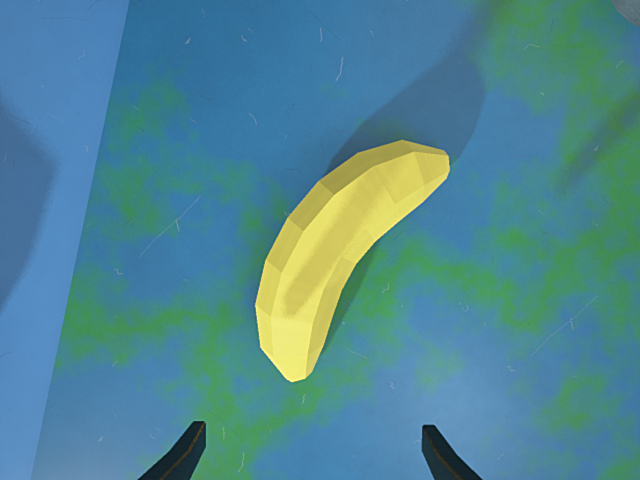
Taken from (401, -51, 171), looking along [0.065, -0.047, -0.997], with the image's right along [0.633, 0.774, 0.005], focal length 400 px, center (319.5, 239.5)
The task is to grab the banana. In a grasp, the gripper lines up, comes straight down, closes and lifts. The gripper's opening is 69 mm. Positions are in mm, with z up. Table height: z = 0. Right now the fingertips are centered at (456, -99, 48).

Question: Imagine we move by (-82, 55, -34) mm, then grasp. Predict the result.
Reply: A finger hits the banana on the way in.
